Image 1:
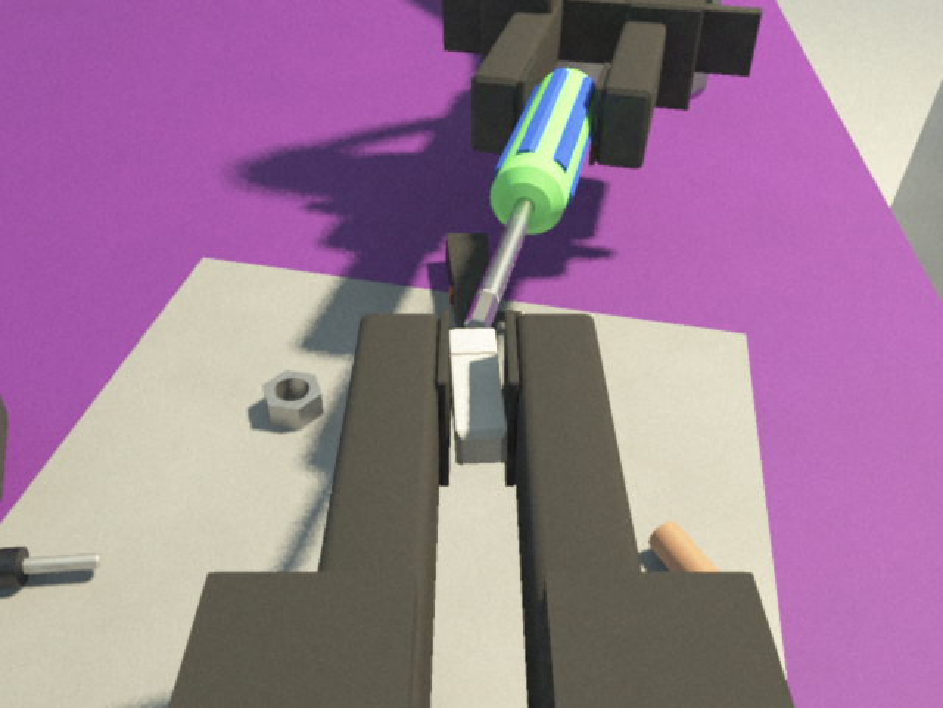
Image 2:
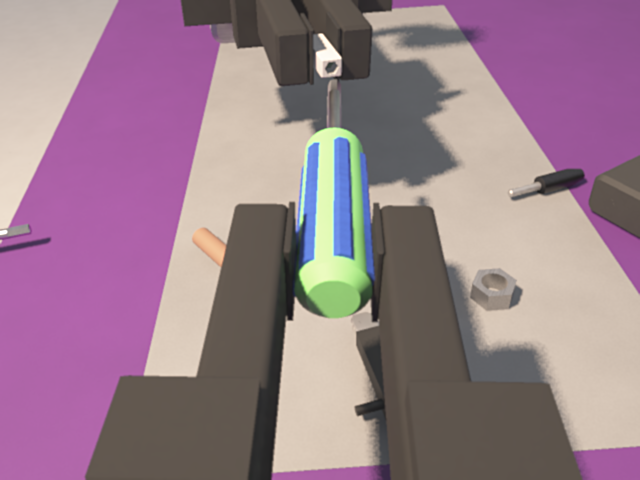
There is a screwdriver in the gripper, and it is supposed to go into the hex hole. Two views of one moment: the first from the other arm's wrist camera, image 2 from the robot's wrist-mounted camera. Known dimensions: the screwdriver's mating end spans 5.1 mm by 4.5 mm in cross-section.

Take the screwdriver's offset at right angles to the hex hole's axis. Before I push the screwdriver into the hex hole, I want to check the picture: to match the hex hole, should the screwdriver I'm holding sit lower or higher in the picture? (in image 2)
higher

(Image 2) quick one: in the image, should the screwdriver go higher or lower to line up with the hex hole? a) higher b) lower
a

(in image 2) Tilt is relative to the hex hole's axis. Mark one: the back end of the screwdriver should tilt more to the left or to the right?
right

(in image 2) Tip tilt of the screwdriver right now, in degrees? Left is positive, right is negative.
-17°
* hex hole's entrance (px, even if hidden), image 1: (471, 344)
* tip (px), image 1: (476, 328)
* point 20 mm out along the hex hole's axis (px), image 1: (465, 286)
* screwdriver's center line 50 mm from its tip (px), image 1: (524, 208)
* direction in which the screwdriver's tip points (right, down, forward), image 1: [-0.24, 0.61, -0.76]
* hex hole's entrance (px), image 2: (331, 68)
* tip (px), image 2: (334, 84)
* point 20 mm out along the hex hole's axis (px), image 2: (346, 88)
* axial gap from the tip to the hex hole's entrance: 9 mm
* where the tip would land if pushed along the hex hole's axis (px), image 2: (327, 75)
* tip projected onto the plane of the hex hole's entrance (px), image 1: (479, 356)
